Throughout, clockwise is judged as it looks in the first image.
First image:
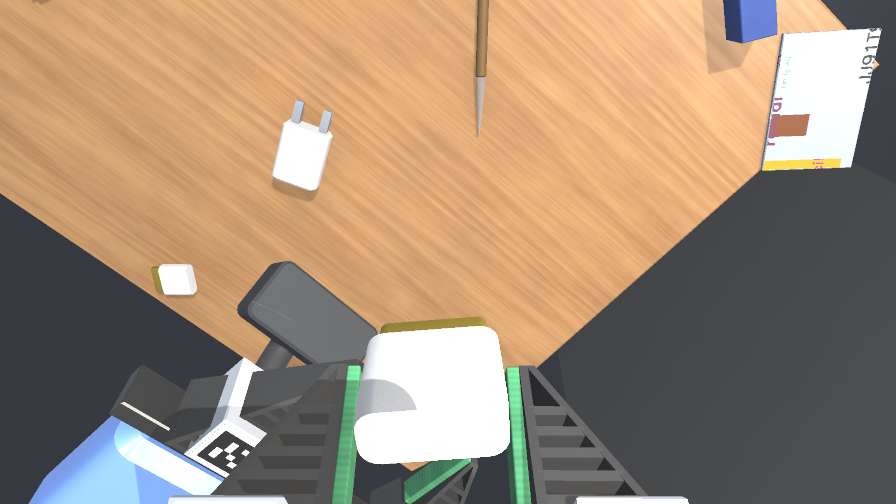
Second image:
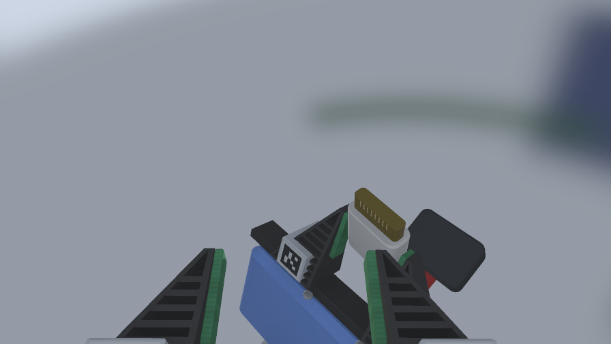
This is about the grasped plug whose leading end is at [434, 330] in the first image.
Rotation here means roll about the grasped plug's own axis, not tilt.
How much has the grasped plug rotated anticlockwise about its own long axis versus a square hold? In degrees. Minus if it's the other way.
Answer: 5.8
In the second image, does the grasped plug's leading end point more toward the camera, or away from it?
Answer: toward
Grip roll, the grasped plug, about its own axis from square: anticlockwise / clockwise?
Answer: anticlockwise
